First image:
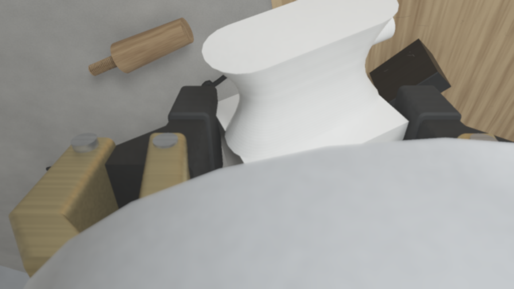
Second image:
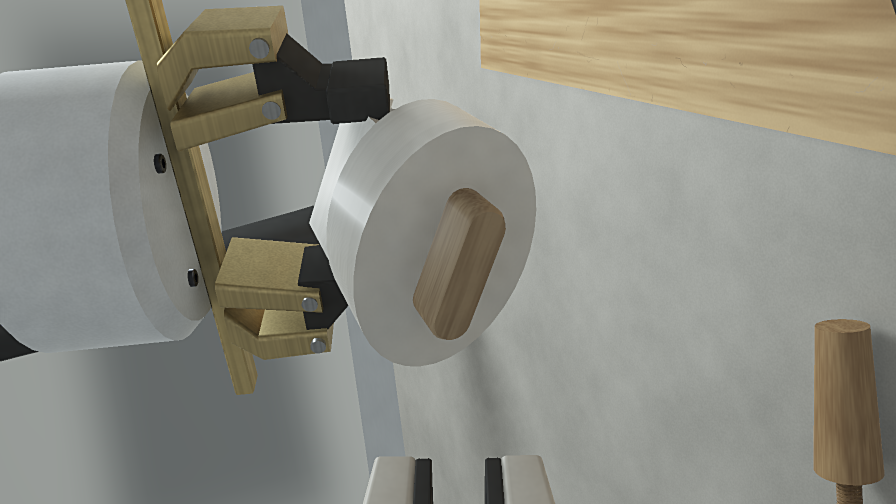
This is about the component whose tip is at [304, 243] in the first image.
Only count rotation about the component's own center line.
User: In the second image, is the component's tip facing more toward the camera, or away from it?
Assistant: toward
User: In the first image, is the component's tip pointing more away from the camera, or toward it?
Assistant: away
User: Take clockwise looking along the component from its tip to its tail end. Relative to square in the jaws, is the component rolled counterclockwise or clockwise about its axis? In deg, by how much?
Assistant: clockwise, 27°
